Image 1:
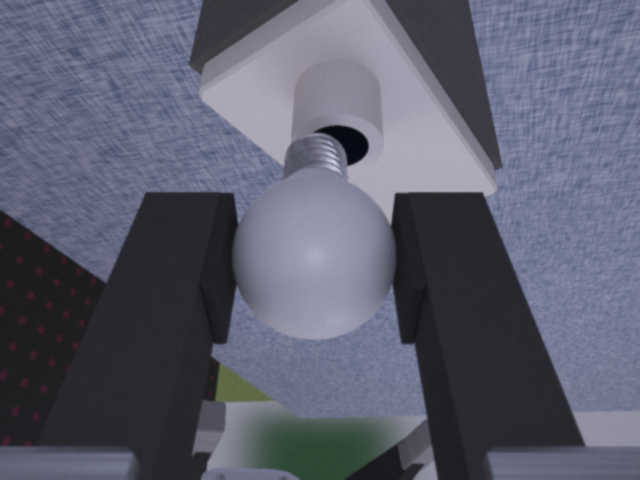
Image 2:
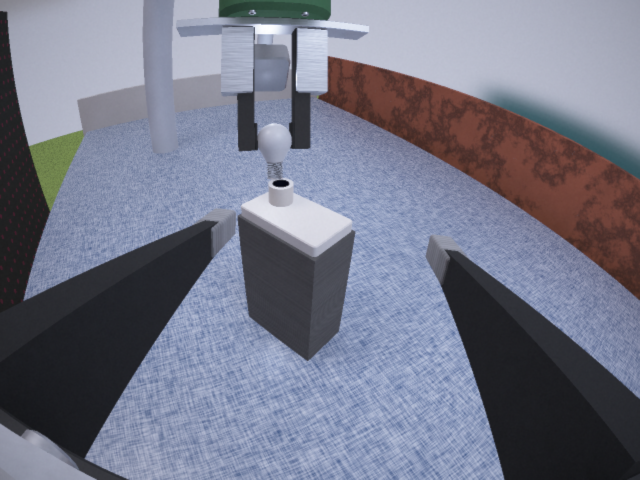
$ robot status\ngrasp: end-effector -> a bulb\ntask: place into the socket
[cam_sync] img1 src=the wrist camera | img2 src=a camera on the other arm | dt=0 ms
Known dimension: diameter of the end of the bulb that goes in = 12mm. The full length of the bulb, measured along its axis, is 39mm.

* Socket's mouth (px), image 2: (280, 183)
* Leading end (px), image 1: (315, 158)
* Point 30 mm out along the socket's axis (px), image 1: (336, 287)
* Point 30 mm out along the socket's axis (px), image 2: (281, 144)

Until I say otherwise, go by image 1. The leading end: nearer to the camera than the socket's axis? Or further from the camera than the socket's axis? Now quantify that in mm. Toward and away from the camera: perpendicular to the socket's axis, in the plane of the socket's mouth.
Nearer, 1.2 mm

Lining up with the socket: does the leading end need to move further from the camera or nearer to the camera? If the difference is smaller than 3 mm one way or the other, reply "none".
none
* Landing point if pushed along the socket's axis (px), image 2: (275, 183)
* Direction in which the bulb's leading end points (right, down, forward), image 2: [0.00, 0.94, 0.33]
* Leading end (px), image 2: (275, 178)

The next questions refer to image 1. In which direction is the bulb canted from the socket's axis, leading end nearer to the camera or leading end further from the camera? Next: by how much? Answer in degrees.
Further, 17.7°

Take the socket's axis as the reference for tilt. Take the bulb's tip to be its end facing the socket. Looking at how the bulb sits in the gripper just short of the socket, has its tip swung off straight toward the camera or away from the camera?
Its tip has swung 17.7° away from the camera.
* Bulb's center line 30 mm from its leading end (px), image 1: (314, 272)
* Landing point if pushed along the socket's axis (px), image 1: (316, 143)
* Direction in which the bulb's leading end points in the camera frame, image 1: [0.00, -0.67, 0.74]

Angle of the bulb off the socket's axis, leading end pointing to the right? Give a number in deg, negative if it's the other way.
-1.2
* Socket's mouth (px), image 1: (337, 147)
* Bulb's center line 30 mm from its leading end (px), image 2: (274, 136)
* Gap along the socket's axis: 3.9 mm

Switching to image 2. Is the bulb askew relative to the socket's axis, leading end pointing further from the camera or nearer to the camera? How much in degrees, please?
Nearer, 17.7°

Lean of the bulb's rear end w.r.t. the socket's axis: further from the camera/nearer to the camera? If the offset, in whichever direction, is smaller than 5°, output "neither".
Further
